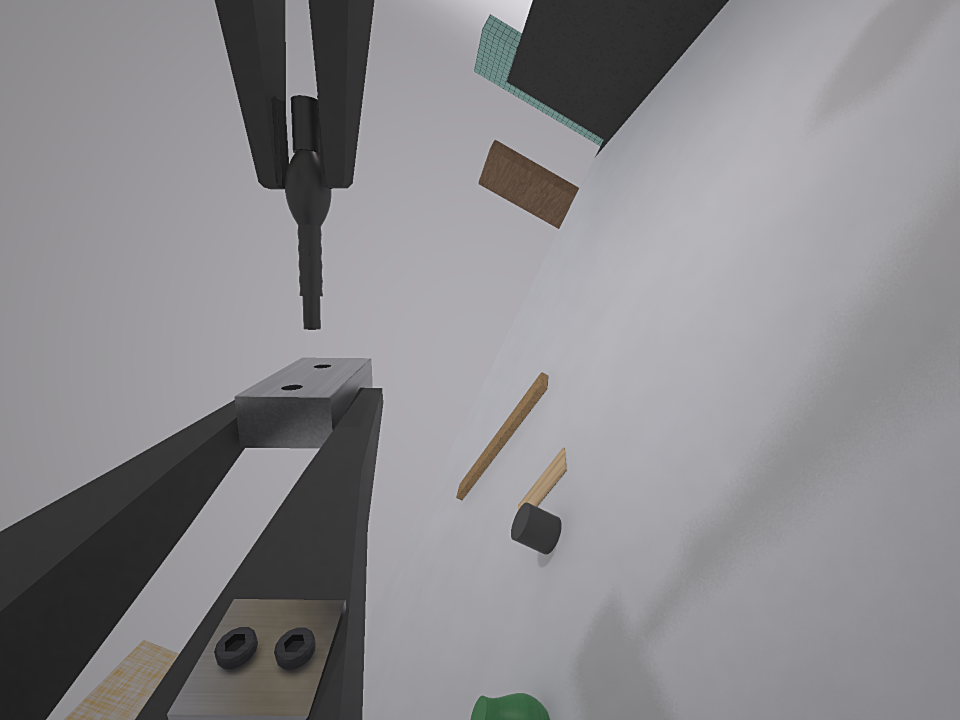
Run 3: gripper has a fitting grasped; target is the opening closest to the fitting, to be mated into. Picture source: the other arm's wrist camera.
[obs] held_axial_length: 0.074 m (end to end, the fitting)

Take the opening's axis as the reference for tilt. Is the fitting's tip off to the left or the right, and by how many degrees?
The left, 3°

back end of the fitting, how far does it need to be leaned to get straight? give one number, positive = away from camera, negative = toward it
-4°

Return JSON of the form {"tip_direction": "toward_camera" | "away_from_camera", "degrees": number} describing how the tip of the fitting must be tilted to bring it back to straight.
{"tip_direction": "away_from_camera", "degrees": 4}

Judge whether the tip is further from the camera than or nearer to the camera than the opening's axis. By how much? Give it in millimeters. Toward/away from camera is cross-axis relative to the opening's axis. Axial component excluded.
2.7 mm nearer
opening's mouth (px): (322, 366)
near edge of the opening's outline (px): (322, 368)
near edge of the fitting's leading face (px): (312, 329)
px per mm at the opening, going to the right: 2.9
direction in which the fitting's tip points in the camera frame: [-0.03, 0.99, 0.15]
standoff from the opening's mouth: 14.2 mm
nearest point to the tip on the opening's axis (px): (319, 327)
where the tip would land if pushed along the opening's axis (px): (315, 368)
